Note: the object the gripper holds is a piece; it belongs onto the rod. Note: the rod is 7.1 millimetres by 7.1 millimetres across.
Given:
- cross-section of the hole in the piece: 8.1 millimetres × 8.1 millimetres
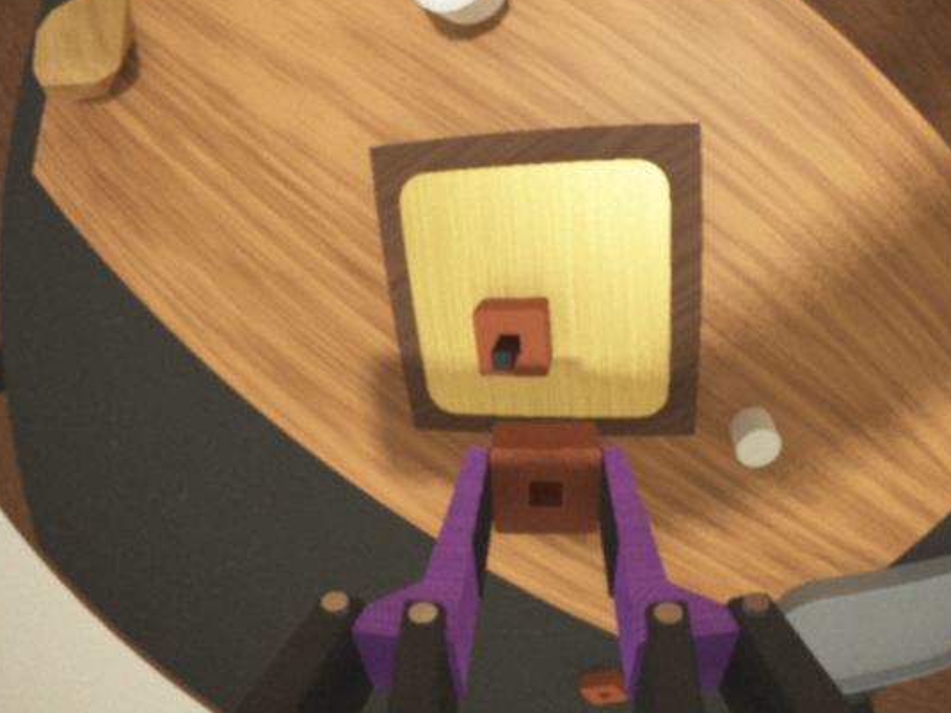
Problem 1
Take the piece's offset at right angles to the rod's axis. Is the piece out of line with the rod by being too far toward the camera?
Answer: No
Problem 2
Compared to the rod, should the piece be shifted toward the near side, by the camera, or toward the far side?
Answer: Toward the near side, 1 mm.
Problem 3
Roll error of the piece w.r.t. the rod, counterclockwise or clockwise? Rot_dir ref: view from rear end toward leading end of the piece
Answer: Clockwise
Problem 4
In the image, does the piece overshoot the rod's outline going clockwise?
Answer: Yes.
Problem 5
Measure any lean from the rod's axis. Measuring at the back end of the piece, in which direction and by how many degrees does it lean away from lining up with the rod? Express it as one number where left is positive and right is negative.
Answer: -7°
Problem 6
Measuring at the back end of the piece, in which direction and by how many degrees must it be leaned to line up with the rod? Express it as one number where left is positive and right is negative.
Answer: +7°
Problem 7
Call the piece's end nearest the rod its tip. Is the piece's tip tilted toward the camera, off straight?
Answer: No.
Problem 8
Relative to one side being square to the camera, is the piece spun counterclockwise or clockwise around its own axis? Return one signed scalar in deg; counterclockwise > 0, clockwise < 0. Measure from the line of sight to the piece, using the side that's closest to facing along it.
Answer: 0
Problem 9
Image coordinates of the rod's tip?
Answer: (501, 361)
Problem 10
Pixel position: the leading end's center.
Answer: (545, 464)
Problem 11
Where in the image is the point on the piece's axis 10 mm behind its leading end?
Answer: (545, 484)
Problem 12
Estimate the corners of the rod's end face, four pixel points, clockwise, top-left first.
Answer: (490, 352), (510, 352), (512, 370), (492, 370)
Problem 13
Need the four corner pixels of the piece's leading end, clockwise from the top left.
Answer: (494, 421), (596, 421), (592, 502), (498, 502)
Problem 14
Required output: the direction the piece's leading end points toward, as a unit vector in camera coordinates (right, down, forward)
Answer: [0.00, -0.23, 0.97]
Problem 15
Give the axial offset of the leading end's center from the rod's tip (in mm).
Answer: 43 mm
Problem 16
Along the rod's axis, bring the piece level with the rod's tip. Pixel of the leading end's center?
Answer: (564, 388)
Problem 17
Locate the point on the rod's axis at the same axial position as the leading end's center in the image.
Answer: (465, 430)
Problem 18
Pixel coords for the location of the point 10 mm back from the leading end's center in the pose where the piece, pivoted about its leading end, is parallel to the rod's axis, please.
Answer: (539, 487)
